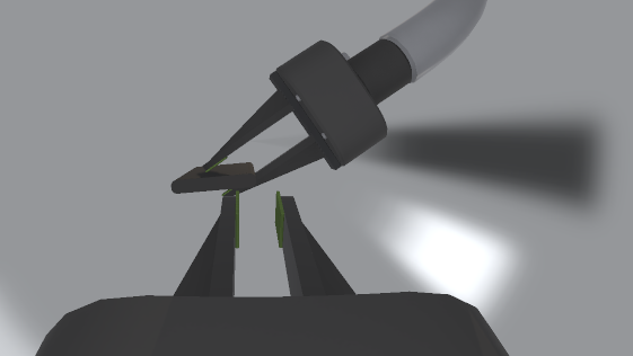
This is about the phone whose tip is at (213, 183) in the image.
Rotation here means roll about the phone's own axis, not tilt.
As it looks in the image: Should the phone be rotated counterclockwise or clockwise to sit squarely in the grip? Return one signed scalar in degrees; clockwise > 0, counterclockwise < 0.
-30
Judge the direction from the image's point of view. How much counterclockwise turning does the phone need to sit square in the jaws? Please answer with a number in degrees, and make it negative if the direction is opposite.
30
